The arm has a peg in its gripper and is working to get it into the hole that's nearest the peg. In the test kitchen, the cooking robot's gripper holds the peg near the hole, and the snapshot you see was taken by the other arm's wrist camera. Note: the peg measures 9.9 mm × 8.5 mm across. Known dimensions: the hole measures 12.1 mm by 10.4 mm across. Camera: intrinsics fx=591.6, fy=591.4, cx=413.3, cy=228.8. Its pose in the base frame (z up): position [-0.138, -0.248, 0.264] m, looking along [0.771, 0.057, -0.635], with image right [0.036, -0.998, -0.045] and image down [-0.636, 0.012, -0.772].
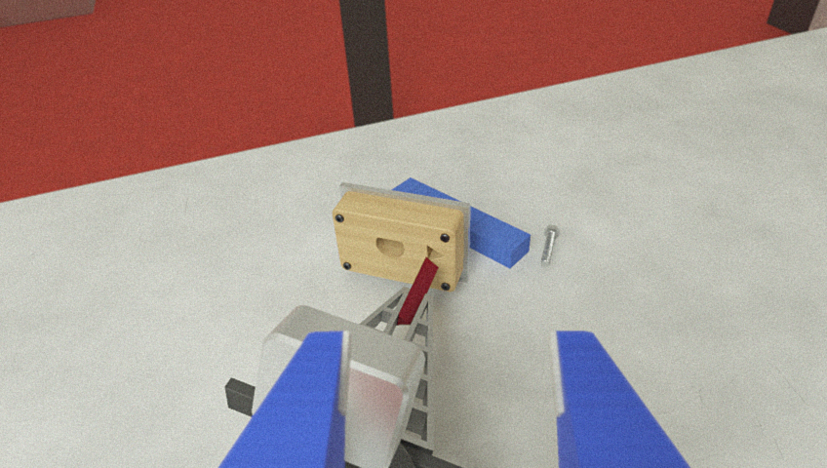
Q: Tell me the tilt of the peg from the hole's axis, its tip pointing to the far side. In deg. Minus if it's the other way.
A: 0
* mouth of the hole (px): (432, 254)

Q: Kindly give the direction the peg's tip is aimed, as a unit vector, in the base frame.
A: [0.96, -0.29, 0.00]
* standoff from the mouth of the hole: 7 mm

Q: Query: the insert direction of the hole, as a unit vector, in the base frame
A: [0.96, -0.29, 0.00]
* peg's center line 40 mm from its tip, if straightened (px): (406, 313)
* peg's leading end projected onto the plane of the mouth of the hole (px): (433, 255)
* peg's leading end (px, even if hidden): (429, 263)

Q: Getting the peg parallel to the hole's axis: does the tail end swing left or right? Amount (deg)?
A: 0°

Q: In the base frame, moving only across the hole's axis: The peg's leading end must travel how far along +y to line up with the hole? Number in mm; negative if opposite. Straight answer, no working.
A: 0

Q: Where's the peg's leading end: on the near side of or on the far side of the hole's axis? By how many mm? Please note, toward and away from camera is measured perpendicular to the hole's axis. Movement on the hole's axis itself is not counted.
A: far side, 1 mm
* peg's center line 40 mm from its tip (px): (406, 313)

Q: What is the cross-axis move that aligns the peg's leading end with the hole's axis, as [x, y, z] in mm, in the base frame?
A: [0.1, 0.2, 0.7]
